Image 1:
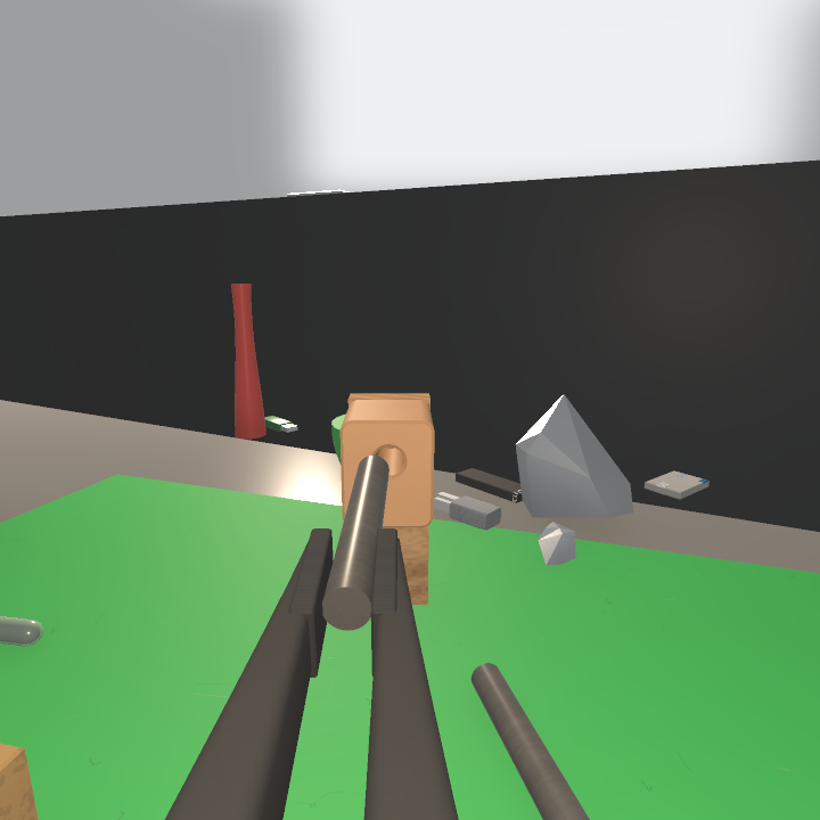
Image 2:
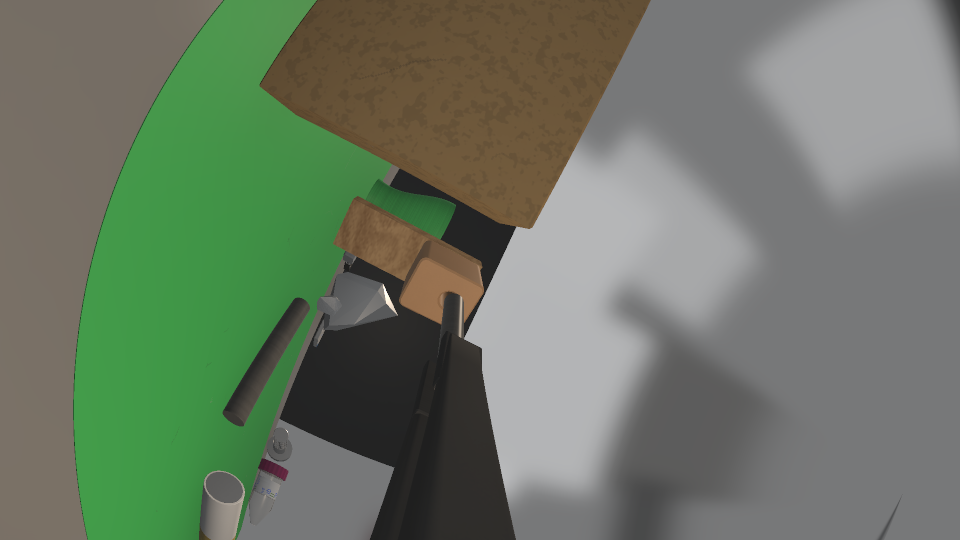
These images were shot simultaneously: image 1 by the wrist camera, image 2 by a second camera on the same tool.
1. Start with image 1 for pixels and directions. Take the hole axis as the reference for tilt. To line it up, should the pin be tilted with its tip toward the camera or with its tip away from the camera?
Tilt it 3.0° with its tip away from the camera.

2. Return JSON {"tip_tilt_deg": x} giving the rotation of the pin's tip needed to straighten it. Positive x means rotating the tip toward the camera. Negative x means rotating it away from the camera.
{"tip_tilt_deg": -3.0}

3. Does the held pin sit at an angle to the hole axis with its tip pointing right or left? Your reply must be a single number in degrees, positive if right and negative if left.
1.2

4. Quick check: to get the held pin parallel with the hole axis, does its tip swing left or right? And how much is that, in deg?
1.2° left
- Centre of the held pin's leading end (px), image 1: (373, 470)
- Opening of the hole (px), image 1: (388, 462)
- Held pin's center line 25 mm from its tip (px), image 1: (367, 500)
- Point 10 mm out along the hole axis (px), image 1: (388, 471)
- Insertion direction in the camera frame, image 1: [0.00, -0.24, 0.97]
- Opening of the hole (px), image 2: (448, 301)
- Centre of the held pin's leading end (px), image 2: (453, 302)
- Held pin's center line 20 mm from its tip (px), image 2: (453, 317)
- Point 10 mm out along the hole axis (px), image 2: (448, 308)
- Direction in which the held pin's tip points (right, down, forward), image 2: [-0.04, -0.31, 0.95]
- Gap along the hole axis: 0.011 m
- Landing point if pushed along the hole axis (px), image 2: (453, 294)
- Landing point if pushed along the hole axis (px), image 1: (374, 460)

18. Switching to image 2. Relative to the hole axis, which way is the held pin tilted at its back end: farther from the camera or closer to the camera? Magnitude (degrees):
2.7° closer

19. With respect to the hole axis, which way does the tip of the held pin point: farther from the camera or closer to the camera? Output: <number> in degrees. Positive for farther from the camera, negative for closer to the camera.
2.7

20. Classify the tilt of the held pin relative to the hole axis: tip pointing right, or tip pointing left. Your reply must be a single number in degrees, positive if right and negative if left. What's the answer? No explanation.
1.8

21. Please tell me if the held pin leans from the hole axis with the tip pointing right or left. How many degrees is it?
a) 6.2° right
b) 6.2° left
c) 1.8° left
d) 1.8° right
d
